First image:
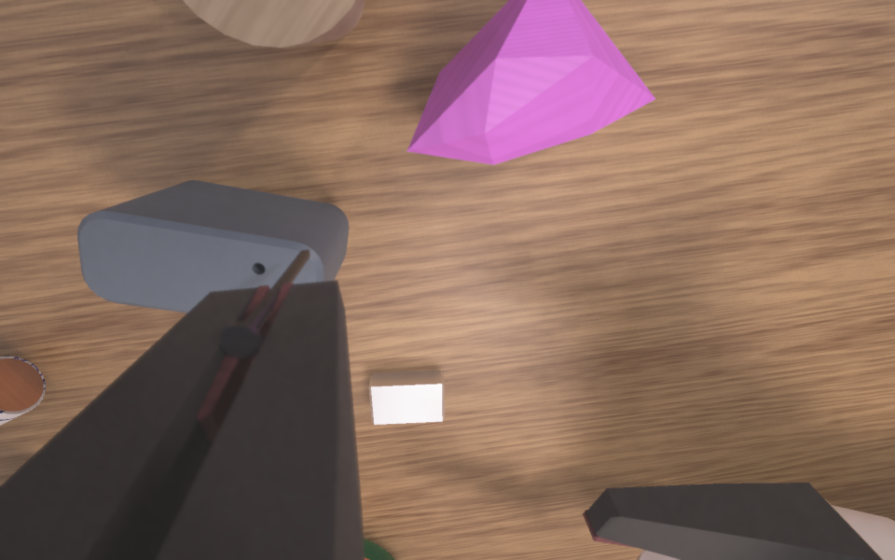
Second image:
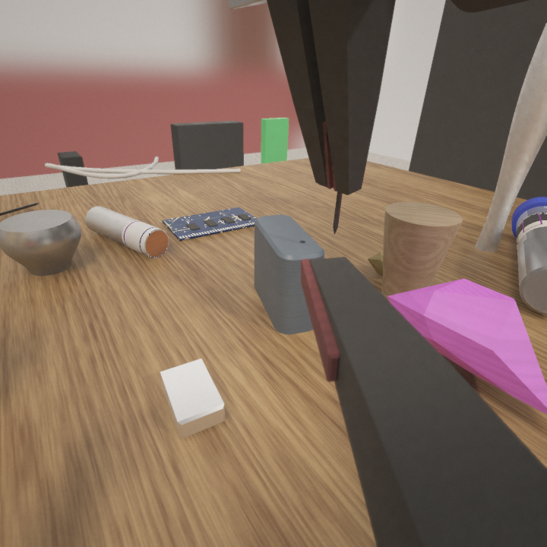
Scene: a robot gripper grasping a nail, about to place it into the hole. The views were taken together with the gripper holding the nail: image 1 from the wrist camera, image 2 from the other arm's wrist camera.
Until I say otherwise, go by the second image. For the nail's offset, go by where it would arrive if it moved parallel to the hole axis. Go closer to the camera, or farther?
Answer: Farther.
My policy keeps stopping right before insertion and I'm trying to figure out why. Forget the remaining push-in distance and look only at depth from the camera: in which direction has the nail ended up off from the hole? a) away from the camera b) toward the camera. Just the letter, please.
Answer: b
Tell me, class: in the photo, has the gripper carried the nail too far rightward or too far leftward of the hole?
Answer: It has carried it too far rightward.
